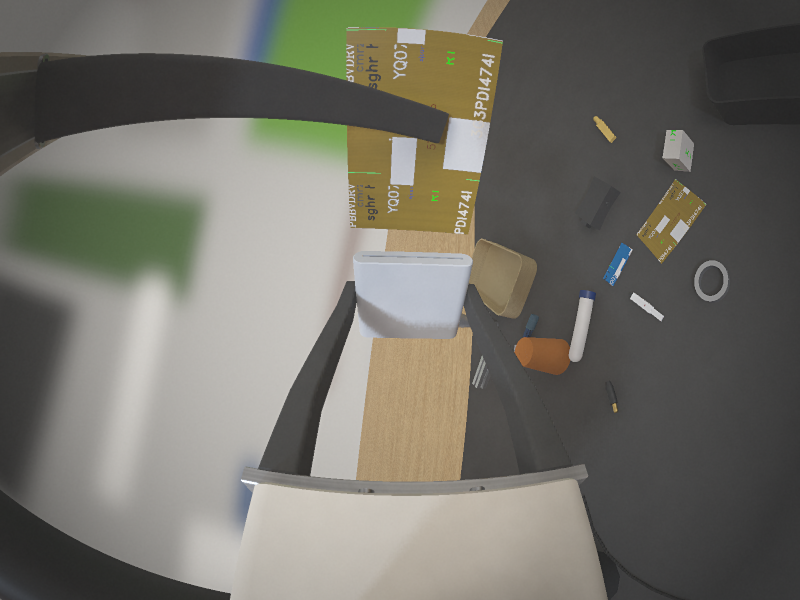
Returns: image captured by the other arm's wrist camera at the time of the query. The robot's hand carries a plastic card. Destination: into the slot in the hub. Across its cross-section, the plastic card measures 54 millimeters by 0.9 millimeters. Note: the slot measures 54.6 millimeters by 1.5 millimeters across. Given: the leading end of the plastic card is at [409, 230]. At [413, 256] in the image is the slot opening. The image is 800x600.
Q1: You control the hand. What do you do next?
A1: Move the plastic card 2.6 mm to the right and 13.8 mm further from the camera. Then push it straight in.

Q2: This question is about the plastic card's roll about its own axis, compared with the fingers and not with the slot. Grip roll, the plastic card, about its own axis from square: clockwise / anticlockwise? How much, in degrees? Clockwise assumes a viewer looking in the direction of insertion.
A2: clockwise, 32 deg
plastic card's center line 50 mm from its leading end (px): [418, 121]
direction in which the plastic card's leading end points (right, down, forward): [-0.05, 0.70, 0.71]
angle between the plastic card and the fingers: 73 deg
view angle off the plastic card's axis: 57 deg
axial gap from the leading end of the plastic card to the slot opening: 24.9 mm
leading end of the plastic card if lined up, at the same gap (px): [416, 216]
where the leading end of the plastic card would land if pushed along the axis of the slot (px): [407, 272]
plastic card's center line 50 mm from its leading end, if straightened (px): [415, 120]
